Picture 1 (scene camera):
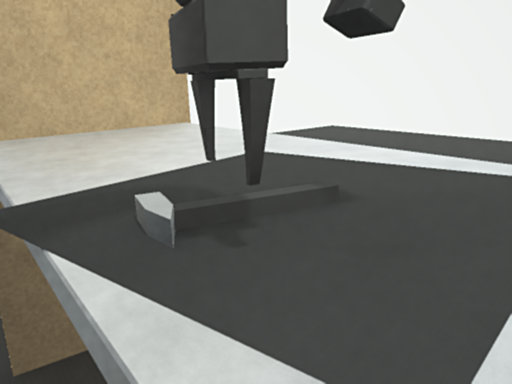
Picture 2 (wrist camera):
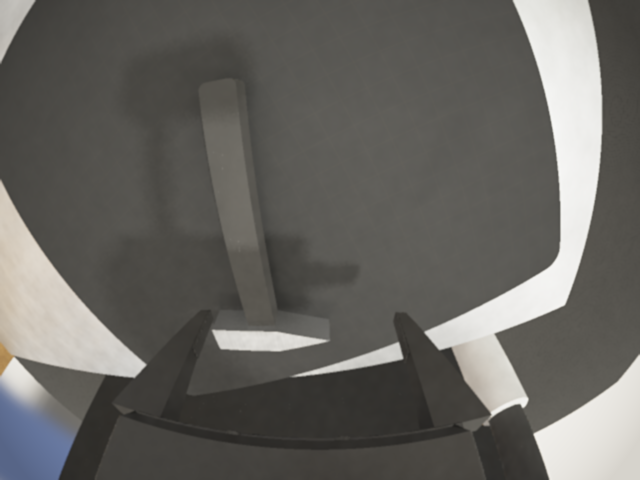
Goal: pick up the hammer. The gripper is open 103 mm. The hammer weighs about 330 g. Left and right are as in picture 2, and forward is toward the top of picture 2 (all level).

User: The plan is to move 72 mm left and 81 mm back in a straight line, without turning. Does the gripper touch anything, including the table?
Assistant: No.
